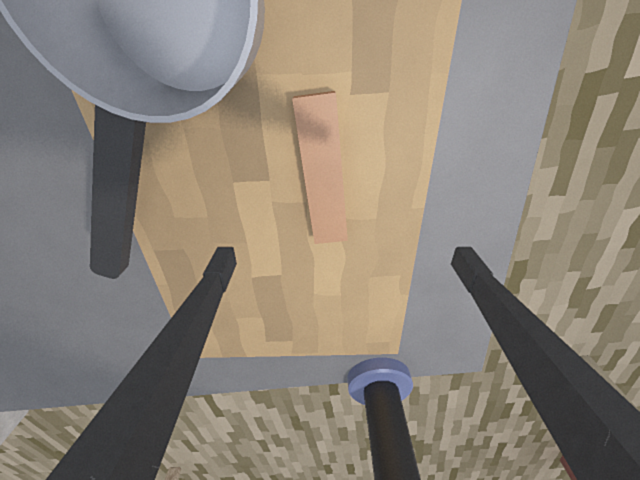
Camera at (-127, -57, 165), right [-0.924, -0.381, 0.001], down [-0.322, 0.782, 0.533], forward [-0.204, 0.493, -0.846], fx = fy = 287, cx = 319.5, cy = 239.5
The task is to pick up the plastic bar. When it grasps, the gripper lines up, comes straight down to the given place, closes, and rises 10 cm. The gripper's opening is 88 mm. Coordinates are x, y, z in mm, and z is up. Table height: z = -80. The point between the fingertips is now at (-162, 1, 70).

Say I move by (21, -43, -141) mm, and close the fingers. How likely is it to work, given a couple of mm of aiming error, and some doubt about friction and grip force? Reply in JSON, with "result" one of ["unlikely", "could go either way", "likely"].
{"result": "could go either way"}
